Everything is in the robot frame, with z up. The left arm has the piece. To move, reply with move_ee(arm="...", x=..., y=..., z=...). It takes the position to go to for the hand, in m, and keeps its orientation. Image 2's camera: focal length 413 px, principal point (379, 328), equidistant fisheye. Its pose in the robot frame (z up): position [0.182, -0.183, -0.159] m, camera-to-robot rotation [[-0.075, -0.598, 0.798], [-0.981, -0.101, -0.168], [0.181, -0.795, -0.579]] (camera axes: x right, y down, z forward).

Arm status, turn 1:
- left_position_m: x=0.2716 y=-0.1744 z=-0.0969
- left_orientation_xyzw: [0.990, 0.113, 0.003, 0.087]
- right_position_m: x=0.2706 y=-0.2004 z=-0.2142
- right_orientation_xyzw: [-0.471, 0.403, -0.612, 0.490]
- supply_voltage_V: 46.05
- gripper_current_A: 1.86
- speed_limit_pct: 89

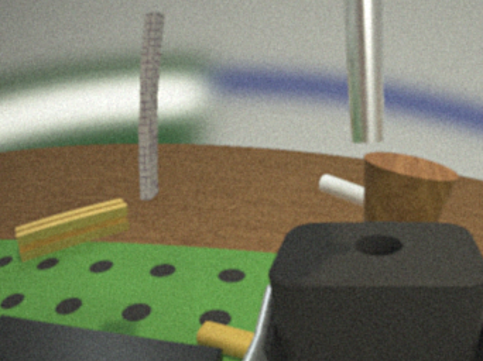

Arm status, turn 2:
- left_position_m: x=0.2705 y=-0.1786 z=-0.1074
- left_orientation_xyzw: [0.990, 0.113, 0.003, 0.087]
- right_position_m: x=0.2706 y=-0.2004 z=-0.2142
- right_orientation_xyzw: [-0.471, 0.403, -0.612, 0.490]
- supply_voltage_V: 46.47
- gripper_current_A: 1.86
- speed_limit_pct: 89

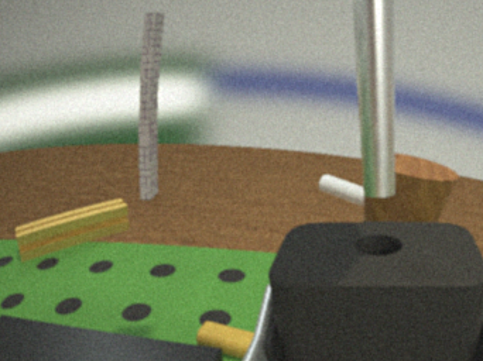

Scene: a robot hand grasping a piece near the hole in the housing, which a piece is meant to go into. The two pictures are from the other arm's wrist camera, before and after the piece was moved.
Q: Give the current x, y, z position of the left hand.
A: x=0.2705 y=-0.1786 z=-0.1074
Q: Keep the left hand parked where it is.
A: move_ee(arm="left", x=0.2705, y=-0.1786, z=-0.1074)
